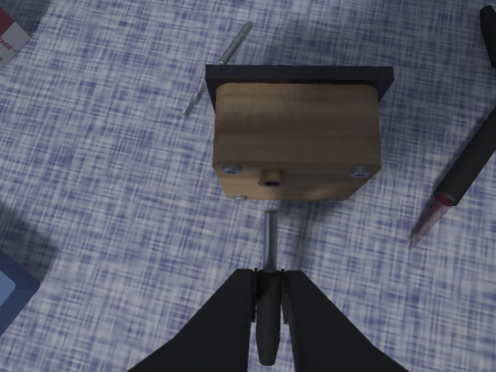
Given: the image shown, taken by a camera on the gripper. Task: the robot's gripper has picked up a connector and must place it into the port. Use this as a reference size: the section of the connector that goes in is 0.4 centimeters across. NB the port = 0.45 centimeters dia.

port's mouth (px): (272, 183)
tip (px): (271, 210)
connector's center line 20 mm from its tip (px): (269, 279)
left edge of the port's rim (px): (264, 183)
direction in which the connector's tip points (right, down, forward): [0.02, -1.00, -0.08]
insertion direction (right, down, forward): [0.03, -0.97, 0.24]
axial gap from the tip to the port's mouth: 7.5 mm
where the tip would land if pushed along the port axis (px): (271, 184)
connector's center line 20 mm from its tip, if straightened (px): (269, 283)
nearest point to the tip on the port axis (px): (271, 209)
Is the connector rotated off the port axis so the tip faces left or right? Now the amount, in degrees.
0°
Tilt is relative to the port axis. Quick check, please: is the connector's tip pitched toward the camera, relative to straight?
Yes
